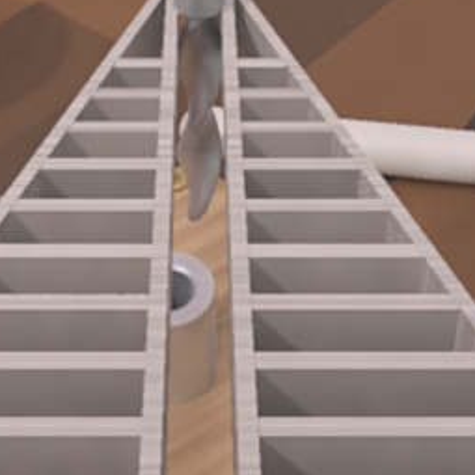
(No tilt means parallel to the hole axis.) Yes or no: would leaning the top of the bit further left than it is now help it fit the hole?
yes

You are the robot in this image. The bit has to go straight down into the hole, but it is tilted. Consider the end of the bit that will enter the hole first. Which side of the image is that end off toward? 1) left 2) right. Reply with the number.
1

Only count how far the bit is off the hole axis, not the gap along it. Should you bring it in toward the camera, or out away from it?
In toward the camera

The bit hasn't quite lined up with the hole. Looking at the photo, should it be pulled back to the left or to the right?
It should be pulled back to the left.

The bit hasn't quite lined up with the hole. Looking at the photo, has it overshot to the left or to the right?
It has overshot to the right.

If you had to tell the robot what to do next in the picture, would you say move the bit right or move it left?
I'd say move it left.
